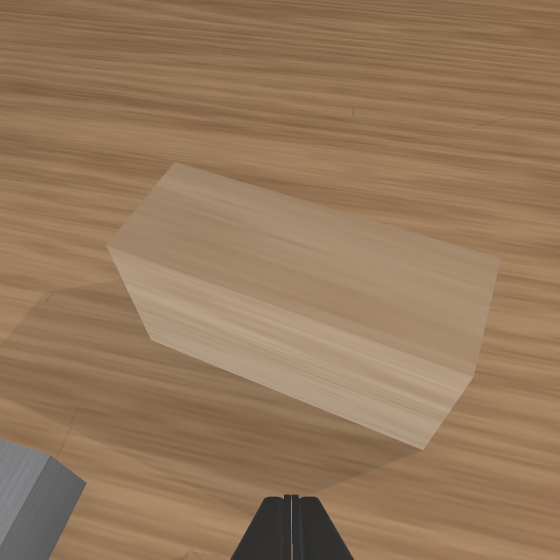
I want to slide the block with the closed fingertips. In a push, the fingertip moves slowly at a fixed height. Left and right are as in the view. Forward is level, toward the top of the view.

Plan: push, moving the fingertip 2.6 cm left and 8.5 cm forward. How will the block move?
It slides, and turns clockwise by about 30° (seen from above).
